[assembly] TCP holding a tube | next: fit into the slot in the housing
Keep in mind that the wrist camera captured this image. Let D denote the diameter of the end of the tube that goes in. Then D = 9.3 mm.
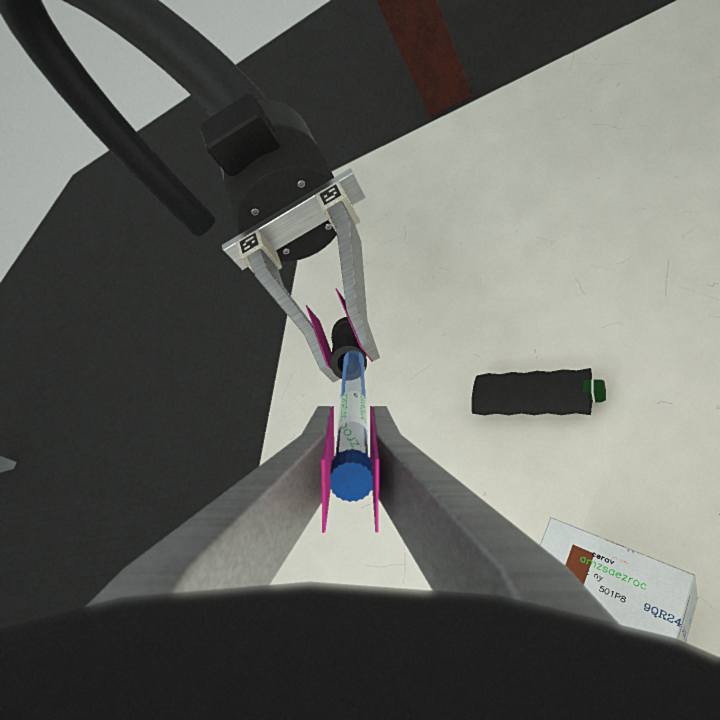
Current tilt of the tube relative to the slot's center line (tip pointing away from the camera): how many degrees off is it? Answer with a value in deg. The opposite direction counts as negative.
1
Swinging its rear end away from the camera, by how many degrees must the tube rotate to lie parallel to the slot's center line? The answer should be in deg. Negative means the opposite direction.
1
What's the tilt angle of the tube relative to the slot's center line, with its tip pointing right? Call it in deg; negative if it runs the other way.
1
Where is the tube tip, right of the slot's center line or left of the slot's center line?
Right
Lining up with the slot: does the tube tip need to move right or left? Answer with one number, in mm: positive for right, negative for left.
-2.4
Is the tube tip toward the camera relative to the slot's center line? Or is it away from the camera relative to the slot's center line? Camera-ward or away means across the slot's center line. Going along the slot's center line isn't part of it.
Toward
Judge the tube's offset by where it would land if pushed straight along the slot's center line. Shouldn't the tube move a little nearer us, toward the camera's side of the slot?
No
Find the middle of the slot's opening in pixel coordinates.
(348,363)
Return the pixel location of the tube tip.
(353,359)
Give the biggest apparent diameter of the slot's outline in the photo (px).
23
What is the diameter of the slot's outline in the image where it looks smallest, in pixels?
21
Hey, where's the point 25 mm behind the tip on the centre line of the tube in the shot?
(353,378)
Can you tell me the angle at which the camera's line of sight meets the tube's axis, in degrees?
18
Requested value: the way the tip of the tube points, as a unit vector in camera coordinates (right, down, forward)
[-0.01, -0.30, 0.95]
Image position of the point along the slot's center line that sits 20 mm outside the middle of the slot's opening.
(348,377)
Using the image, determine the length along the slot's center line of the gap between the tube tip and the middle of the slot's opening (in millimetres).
18.4
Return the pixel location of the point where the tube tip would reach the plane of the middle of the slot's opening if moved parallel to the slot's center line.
(353,347)
